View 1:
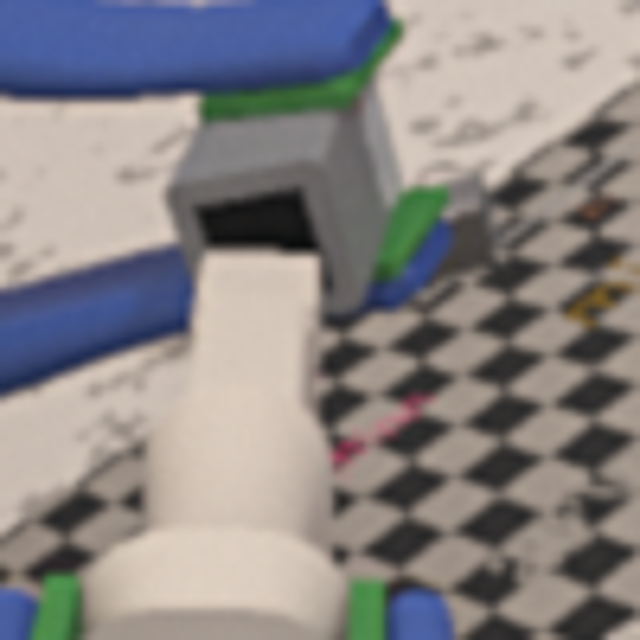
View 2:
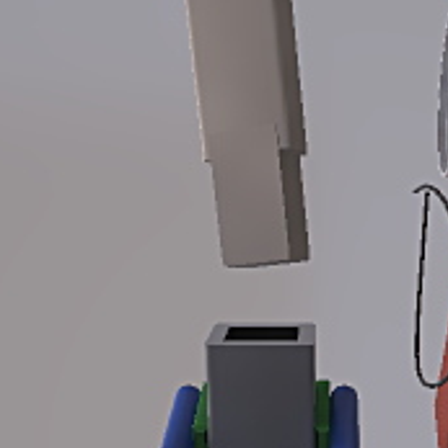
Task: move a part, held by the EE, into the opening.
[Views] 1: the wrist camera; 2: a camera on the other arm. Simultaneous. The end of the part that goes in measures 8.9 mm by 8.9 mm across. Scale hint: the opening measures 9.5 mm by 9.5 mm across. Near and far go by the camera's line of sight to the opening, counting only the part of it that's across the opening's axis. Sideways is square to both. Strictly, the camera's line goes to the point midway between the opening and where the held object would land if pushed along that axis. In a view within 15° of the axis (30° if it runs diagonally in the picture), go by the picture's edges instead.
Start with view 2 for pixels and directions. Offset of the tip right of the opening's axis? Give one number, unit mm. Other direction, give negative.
0.9
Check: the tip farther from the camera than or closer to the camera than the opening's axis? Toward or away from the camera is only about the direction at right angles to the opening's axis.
farther
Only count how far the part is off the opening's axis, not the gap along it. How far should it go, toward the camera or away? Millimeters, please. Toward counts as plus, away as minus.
+1.5 mm
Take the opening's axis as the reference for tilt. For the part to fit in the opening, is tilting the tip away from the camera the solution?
Yes
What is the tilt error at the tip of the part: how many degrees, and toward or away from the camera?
11° toward the camera
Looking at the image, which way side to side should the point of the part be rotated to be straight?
Left
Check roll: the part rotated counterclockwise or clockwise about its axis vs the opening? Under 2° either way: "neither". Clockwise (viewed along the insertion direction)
clockwise
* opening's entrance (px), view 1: (263,248)
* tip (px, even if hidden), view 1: (262,306)
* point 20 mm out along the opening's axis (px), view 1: (212,371)
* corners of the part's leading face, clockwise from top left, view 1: (207,254), (315,255), (315,357), (210,356)
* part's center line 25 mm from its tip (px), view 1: (248,431)
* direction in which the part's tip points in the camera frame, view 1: [0.02, -0.52, 0.85]
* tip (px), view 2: (267,263)
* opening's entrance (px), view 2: (262,333)
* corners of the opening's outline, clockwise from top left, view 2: (229,326), (299,326), (297,341), (222,341)
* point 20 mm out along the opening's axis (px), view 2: (259,177)
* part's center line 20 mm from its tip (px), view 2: (250,105)
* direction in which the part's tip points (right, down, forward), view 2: [0.10, 0.99, 0.13]
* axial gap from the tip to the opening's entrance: 8.9 mm
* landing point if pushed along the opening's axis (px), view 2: (269,331)
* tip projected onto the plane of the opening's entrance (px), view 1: (283,253)
